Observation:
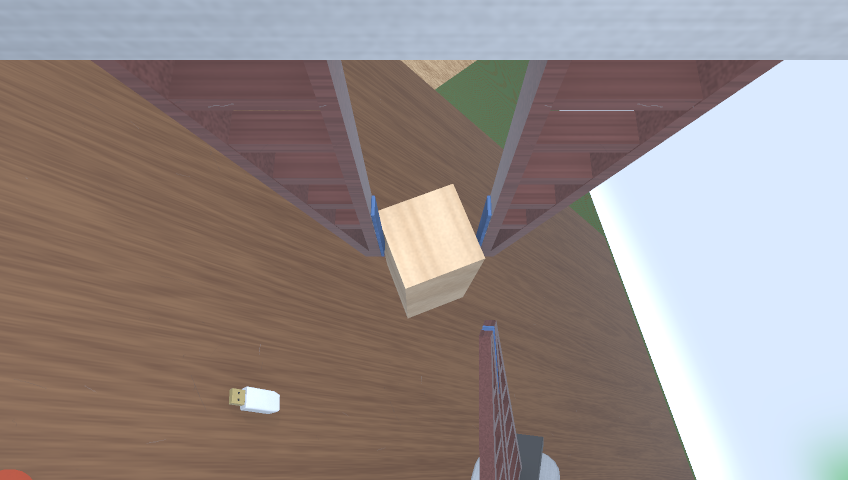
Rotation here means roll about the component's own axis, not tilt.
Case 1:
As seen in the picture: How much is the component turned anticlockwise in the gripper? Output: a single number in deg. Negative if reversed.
21
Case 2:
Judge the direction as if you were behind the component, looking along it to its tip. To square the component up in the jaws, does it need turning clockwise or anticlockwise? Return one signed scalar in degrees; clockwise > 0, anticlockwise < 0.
21
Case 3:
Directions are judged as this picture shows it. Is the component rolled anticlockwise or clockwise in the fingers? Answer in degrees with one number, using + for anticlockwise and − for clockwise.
21
